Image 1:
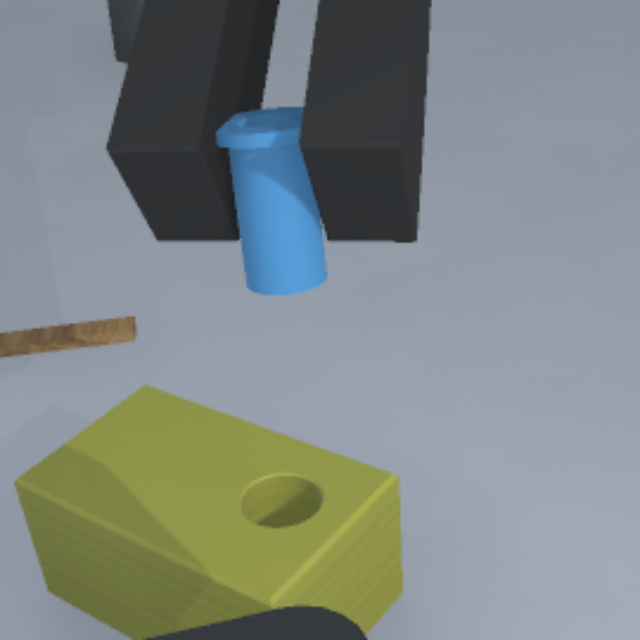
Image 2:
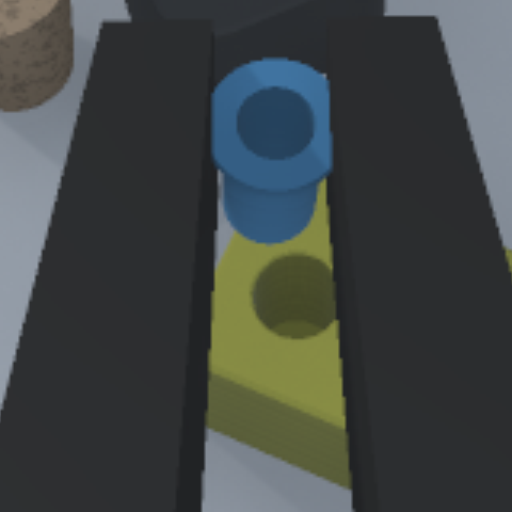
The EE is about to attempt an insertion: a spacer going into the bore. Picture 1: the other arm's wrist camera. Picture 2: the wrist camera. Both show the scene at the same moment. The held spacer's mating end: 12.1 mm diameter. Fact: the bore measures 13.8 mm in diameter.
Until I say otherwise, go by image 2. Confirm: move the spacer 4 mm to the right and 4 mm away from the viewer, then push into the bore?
No. Tilt the spacer's back end 2 degrees to the left and 6 degrees away from the viewer, pivoting on its bottom. Then make that move, and guide it straight in.

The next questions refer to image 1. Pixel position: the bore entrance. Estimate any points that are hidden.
(281, 499)

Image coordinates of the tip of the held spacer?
(286, 279)

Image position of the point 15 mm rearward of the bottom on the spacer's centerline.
(275, 183)

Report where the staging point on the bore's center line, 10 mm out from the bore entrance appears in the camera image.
(275, 451)

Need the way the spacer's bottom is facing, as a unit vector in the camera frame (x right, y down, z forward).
[0.11, 0.89, 0.44]

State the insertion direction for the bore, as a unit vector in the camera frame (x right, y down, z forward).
[0.10, 0.84, 0.54]

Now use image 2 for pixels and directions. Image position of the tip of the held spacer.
(269, 199)

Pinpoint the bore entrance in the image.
(297, 294)

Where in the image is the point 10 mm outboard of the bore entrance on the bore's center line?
(298, 267)

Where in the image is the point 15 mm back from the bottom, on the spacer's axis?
(273, 154)

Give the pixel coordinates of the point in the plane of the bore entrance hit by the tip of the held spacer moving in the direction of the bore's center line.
(271, 317)

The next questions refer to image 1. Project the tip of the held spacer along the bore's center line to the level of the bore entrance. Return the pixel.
(308, 487)

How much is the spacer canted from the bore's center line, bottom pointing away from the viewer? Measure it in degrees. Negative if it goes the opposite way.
-7

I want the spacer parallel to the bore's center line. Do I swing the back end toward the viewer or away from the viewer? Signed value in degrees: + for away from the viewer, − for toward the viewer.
-7

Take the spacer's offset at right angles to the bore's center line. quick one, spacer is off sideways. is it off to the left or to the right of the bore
to the right

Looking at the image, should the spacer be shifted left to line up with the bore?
Yes

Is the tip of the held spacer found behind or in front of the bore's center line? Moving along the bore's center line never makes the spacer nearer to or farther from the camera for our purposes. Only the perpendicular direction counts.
behind

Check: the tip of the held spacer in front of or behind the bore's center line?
behind
